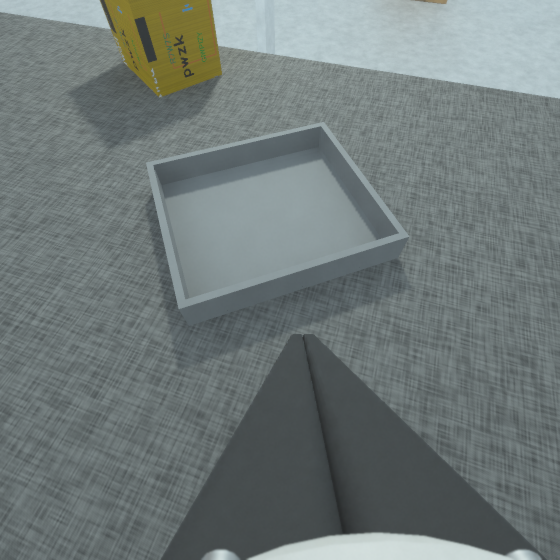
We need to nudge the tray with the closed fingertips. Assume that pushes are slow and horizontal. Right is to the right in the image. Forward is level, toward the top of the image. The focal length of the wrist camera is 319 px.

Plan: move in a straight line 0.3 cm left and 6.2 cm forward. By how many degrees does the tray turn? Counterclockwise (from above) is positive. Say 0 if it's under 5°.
6

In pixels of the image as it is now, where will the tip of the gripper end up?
[293, 237]

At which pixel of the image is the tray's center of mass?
[267, 212]

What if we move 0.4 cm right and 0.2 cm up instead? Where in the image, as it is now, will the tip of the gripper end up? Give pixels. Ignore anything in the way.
[311, 336]

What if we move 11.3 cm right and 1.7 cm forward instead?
[524, 306]
